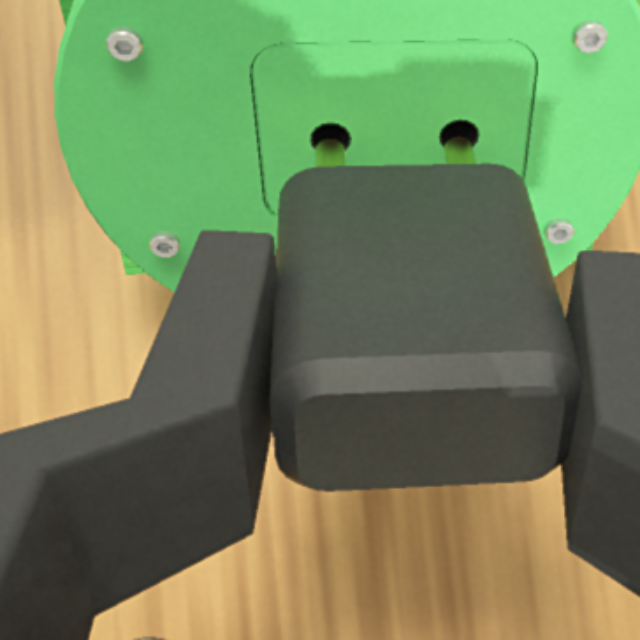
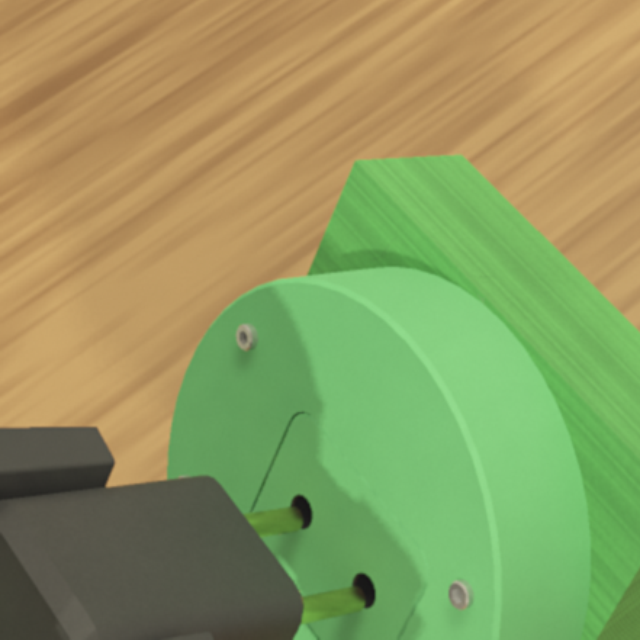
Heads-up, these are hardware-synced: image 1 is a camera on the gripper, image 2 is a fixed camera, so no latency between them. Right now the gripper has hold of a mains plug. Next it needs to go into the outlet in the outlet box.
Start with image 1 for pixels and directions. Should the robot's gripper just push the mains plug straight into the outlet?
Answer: No. Tilt the mains plug's rear end 6.3° further from the camera, pivoting on its tip. Move the mains plug 1.8 mm nearer to the camera. Then guide it straight in.
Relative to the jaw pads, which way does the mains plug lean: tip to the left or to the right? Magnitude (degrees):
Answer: 6.8° left
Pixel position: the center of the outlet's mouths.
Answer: (395, 137)
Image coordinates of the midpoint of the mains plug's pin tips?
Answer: (394, 149)
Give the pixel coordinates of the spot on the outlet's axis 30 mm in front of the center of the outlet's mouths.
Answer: (409, 279)
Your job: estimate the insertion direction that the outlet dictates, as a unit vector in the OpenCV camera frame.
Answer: [-0.09, -0.70, 0.71]
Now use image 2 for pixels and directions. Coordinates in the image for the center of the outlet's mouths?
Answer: (332, 550)
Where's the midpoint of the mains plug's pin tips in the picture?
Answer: (326, 558)
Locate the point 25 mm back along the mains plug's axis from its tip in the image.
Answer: (206, 580)
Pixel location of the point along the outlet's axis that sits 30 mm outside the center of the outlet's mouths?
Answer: (179, 592)
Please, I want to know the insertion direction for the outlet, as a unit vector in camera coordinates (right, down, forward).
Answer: [0.66, -0.10, 0.75]
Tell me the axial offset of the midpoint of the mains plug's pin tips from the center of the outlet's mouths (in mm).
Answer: 0.3
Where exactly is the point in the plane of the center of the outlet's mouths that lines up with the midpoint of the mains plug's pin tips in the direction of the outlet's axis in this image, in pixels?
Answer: (328, 557)
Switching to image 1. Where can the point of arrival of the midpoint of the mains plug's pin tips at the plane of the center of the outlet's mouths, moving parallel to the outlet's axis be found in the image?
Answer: (394, 147)
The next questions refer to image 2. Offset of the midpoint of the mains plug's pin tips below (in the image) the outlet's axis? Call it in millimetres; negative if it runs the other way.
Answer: 0.9
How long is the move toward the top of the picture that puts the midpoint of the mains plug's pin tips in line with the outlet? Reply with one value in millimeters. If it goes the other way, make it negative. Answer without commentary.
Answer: 0.9
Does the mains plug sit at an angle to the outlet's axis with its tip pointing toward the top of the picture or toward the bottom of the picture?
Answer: down
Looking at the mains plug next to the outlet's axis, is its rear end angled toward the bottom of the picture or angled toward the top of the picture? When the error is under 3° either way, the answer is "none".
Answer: up
